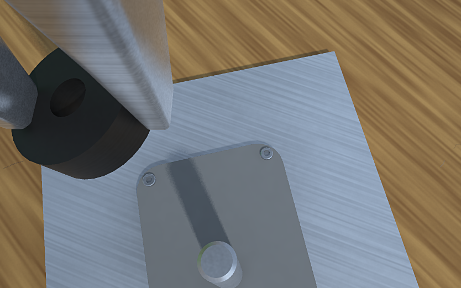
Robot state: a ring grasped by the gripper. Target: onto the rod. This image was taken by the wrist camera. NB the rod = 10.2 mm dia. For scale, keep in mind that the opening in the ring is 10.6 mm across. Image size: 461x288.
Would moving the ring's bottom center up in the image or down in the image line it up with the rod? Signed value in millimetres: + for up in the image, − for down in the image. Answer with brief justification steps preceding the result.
Bottom at (101, 117), rod at (216, 261)
Gap along the axis ≈ 6.0 mm
Pushed straight on, it lands at (108, 126)
Its miss has a component of 134.6 px up in the image
Scale that way ≈ 3.66 px/mm
Offset = 134.6 / 3.66 = 36.8 mm
=> -36.8

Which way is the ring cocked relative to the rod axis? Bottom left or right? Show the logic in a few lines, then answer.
Bottom at (101, 117)
10 mm back along its center line: (75, 102)
If it were straight, that would be at (88, 101)
The difference has a component of 13.6 px left
At about 3.99 px/mm, that's 13.6 / 3.99 = 3.4 mm
Its rear end leans asin(3.4 / 10) = 20° that way, so its bottom points right
=> Right

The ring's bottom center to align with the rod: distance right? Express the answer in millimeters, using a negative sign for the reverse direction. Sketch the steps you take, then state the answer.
Bottom at (101, 117), rod at (216, 261)
Gap along the axis ≈ 6.0 mm
Pushed straight on, it lands at (108, 126)
Its miss has a component of 120.6 px left
Scale that way ≈ 3.73 px/mm
Offset = 120.6 / 3.73 = 32.3 mm
=> 32.3
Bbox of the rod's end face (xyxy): [200, 244, 232, 277]
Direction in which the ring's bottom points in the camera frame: [0.33, 0.38, 0.86]
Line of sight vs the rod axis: 7 degrees
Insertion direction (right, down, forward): [-0.01, 0.39, 0.92]
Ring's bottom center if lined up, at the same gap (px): (214, 258)
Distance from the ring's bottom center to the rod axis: 49.0 mm
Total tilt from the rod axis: 20 degrees
